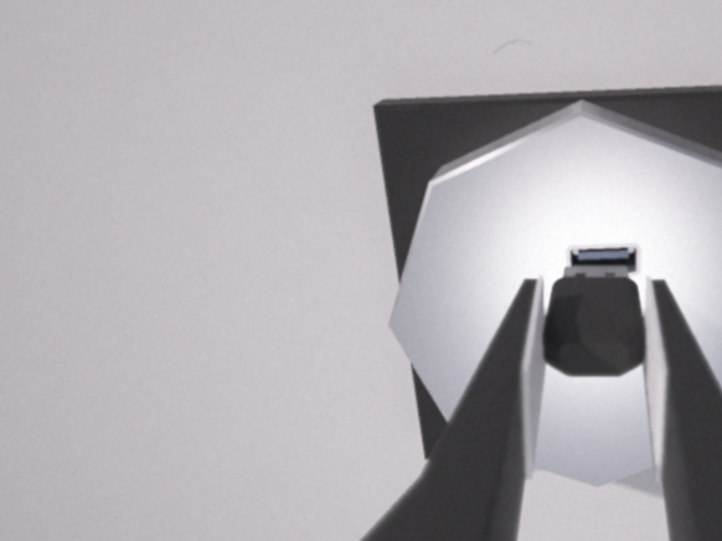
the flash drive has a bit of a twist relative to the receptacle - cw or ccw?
cw

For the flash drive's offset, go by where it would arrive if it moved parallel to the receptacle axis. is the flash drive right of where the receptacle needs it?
no

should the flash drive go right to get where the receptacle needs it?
yes

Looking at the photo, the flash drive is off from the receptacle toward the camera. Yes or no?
No

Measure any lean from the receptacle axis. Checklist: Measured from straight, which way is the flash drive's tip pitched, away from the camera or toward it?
The tip is pitched 3.7° away from the camera.

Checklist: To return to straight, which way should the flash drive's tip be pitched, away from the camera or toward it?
The tip should be pitched 3.7° toward the camera.
